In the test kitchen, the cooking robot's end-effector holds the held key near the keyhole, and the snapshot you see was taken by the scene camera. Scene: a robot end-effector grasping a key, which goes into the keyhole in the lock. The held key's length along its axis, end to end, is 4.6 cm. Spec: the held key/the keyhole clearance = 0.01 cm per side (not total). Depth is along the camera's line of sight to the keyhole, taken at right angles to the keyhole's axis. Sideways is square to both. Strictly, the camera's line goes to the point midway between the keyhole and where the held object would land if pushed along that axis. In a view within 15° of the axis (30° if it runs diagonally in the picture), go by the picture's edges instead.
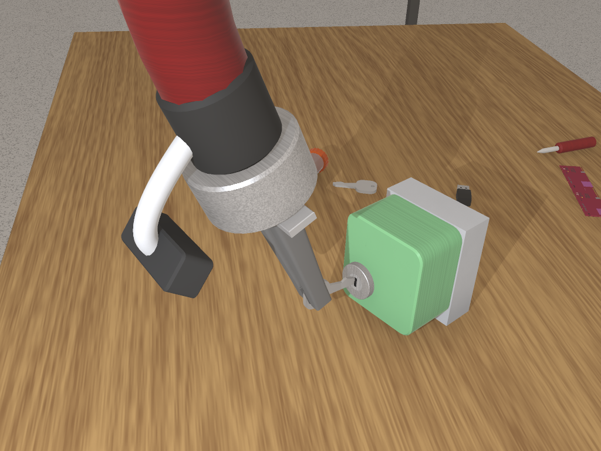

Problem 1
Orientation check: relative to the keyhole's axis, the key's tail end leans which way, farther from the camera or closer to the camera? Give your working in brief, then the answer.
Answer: Tip at (353, 278)
30 mm back along its center line: (322, 291)
If it were straight, that would be at (325, 294)
The difference has a component of 1.7 px farther from the camera
At about 0.73 px/mm, that's 1.7 / 0.73 = 2.3 mm
Its tail end leans asin(2.3 / 30) = 4° that way, so its tip points closer to the camera
So: farther
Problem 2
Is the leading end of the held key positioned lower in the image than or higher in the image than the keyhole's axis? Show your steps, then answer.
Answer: Tip at (353, 278), keyhole at (355, 282)
Gap along the axis ≈ 0.3 mm
Pushed straight in, it lands at (354, 278)
Its miss has a component of 3.8 px up in the image
Scale that way ≈ 1.3 px/mm
Offset = 3.8 / 1.3 = 2.9 mm
So: higher
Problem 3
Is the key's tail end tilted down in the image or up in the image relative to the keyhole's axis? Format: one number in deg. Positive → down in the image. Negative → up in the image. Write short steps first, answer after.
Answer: Tip at (353, 278)
30 mm back along its center line: (322, 291)
If it were straight, that would be at (325, 294)
The difference has a component of 3.7 px up in the image
At about 1.34 px/mm, that's 3.7 / 1.34 = 2.8 mm
Its tail end leans asin(2.8 / 30) = 5° that way, so its tip points down in the image
So: -5
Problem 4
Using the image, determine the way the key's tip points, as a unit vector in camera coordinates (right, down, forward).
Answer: [0.83, -0.29, 0.48]
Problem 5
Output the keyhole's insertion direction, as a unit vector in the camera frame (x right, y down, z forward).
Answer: [0.75, -0.35, 0.56]
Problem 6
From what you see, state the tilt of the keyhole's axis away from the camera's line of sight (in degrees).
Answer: 54°
